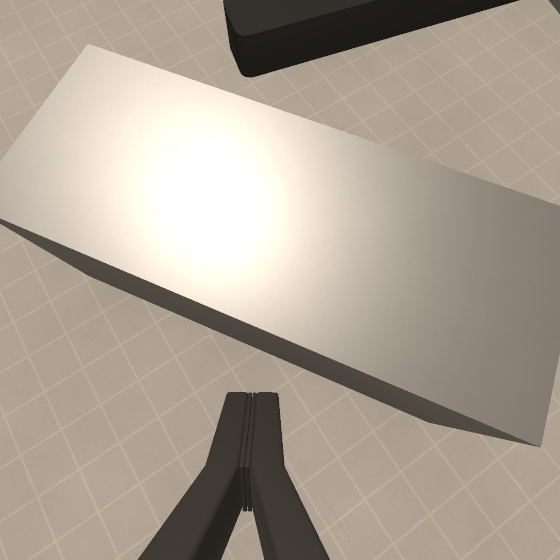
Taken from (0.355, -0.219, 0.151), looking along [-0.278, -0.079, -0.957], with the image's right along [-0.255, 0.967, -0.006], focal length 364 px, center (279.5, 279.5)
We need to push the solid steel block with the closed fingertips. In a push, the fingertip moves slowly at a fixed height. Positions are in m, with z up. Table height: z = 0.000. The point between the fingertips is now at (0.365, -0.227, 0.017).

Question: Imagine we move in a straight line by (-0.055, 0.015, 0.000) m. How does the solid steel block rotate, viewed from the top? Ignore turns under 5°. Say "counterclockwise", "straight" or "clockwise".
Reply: counterclockwise

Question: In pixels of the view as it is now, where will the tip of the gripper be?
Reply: (329, 276)

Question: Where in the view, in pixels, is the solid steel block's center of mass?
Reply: (276, 253)

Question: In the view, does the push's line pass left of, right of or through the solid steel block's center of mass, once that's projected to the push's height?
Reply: Right of it
